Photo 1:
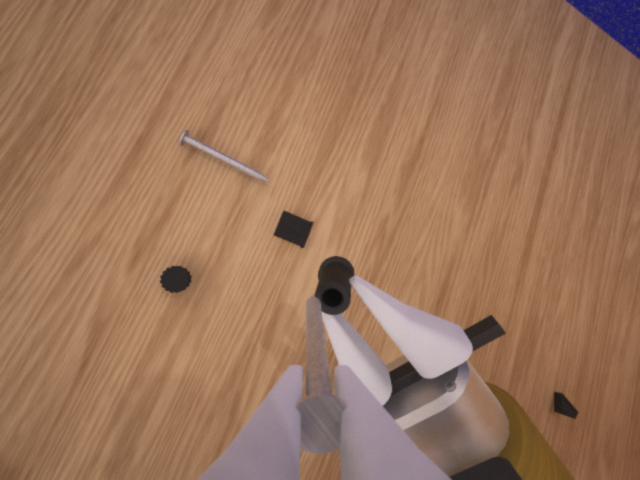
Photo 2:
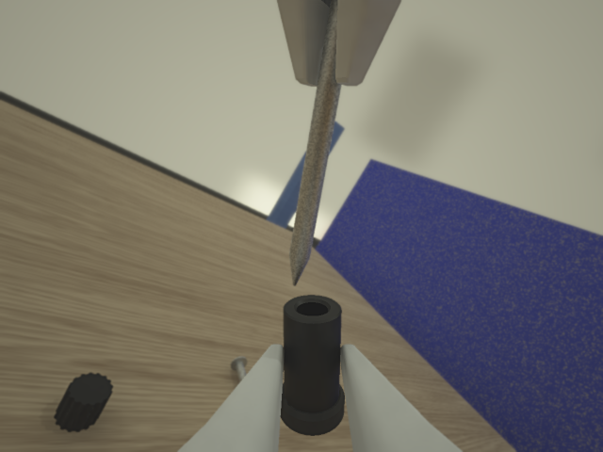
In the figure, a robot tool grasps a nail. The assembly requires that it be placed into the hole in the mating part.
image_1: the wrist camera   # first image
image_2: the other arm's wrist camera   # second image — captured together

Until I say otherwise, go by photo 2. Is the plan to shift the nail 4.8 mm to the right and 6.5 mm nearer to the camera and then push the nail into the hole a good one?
Not yet. Swing the nail's tail end 9.5° to the left and 2.1° further from the camera, pivoting on its tip. Then make that move, and slide it straight in.
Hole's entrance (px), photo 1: (332, 298)
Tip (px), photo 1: (312, 296)
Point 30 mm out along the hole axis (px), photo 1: (325, 338)
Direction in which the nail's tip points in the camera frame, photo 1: [-0.05, -0.18, 0.98]
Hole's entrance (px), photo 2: (312, 306)
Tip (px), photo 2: (294, 285)
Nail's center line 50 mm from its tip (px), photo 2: (328, 92)
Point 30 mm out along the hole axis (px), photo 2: (313, 189)
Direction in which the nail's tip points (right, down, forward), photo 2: [-0.16, 0.96, 0.24]
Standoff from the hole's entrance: 3.1 mm
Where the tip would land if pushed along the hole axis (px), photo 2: (294, 295)
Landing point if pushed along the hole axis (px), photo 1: (313, 293)
